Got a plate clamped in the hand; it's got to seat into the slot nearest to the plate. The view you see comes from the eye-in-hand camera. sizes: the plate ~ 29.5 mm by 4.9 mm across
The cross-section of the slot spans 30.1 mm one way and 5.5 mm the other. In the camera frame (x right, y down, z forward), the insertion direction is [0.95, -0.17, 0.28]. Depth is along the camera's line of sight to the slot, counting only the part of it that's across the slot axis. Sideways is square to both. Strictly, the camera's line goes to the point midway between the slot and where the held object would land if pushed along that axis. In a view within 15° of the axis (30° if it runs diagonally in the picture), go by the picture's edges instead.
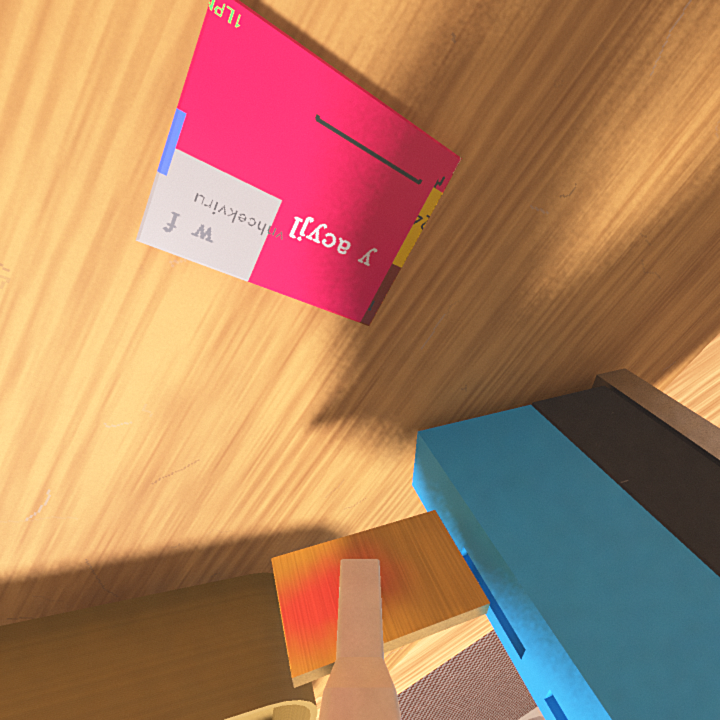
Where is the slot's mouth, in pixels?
(489, 597)
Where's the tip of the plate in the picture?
(459, 556)
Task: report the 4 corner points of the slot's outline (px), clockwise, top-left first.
(463, 546), (525, 649), (521, 659), (460, 556)
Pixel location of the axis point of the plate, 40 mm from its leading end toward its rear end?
(320, 603)
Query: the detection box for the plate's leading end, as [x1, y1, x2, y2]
[434, 509, 490, 613]
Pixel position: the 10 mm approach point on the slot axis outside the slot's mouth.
(458, 609)
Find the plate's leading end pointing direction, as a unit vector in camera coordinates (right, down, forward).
[0.95, -0.17, 0.27]
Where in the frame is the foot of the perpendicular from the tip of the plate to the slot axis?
(469, 605)
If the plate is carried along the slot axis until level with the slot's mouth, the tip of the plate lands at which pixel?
(479, 549)
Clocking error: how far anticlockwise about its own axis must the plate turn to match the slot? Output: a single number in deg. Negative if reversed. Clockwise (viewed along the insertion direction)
-0.4
